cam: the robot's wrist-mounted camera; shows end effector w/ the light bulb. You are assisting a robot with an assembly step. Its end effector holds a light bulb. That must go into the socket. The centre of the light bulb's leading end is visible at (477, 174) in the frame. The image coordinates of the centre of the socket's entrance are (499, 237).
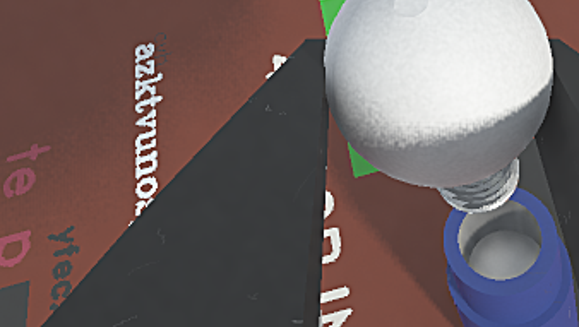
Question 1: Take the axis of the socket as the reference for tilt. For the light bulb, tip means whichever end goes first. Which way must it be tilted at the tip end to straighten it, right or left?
left
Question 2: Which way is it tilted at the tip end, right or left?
right
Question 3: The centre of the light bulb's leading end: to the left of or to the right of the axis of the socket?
Left
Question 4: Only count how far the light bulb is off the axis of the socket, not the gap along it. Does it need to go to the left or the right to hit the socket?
right
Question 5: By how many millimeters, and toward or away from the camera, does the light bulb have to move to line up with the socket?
1 mm toward the camera.
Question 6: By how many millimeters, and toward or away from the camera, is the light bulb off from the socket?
1 mm away from the camera.
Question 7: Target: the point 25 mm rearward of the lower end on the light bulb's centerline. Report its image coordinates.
(452, 111)
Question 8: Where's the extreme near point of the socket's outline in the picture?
(510, 278)
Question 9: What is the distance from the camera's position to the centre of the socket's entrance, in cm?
21.0 cm
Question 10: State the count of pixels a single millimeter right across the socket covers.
4.6
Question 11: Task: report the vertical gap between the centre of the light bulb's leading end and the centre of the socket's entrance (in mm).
29 mm
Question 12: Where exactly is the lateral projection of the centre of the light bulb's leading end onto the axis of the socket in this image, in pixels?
(483, 177)
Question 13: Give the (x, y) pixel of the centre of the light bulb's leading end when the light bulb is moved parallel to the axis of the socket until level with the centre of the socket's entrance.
(493, 235)
